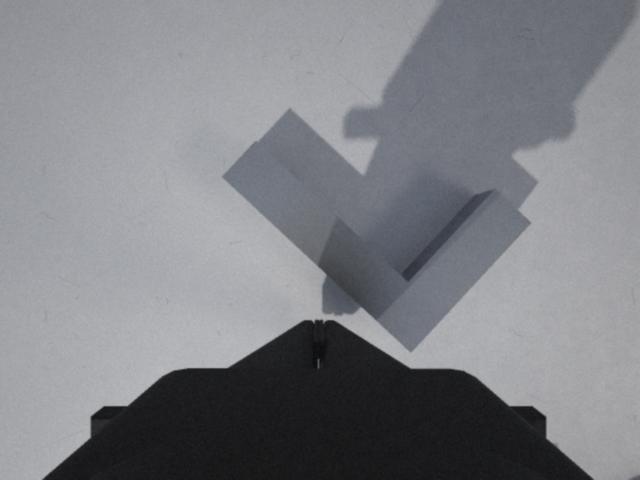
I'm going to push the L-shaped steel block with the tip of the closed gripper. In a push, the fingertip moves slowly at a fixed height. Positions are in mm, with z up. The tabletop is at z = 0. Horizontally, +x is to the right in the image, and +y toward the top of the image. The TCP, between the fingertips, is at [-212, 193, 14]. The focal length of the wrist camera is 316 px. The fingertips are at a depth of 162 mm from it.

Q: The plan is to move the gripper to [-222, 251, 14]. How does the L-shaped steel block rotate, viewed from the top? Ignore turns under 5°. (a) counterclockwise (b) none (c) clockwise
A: c

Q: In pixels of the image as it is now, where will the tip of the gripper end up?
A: [299, 221]

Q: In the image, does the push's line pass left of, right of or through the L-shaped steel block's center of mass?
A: Left of it
